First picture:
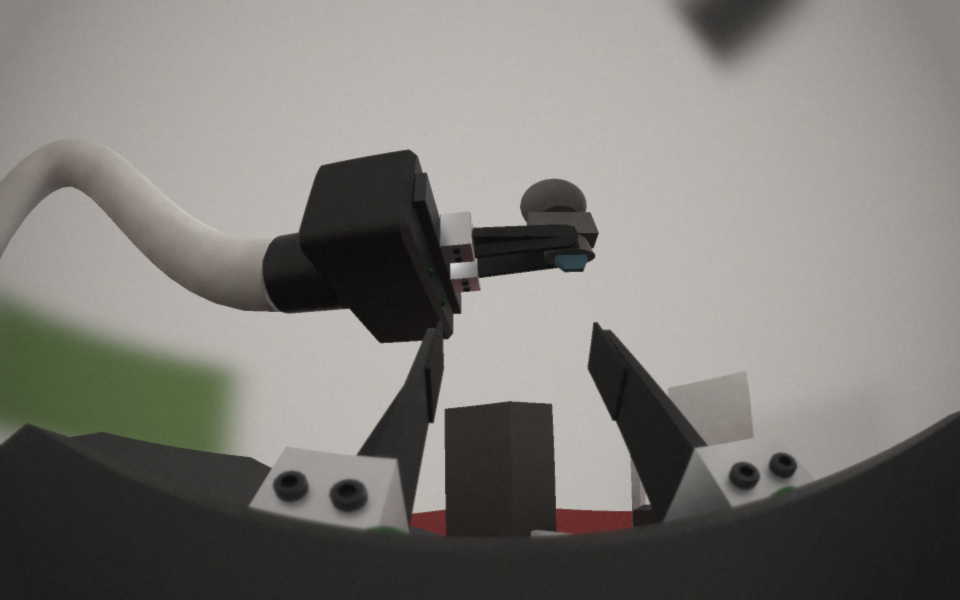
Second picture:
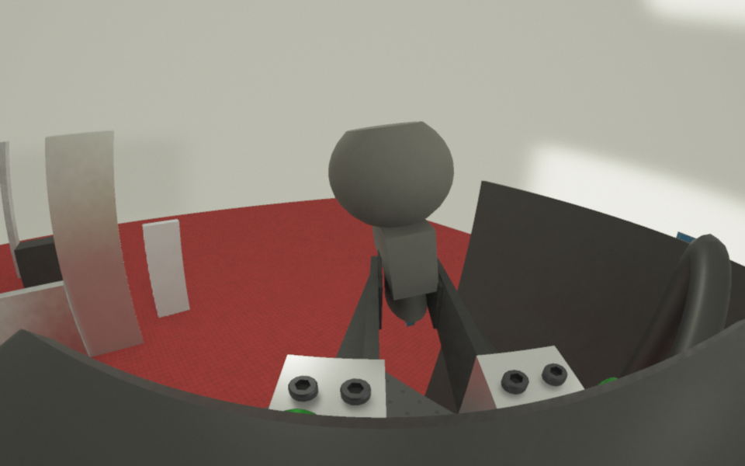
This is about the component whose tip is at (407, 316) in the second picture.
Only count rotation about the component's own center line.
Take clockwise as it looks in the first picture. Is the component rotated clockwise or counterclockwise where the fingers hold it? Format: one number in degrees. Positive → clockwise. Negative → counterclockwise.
+7.9
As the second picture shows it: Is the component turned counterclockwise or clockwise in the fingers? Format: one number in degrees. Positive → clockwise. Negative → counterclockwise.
-7.9
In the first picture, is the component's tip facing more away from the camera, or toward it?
Toward
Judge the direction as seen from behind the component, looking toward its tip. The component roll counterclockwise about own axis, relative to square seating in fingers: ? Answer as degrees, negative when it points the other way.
+7.9
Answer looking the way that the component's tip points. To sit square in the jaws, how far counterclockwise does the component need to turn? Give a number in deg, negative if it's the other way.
-7.9
